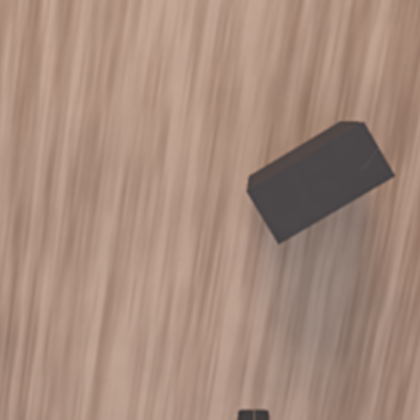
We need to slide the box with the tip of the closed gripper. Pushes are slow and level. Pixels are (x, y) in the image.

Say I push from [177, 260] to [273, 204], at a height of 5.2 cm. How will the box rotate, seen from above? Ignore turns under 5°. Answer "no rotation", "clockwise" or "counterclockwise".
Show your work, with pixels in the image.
In the image, it goes mostly right.
The center of mass is at [312, 176]. Projected to the push's height, it's at [315, 179].
The push's line passes through the center of mass.
Pushing right, through the center of mass, slides it with almost no turn.
Answer: no rotation
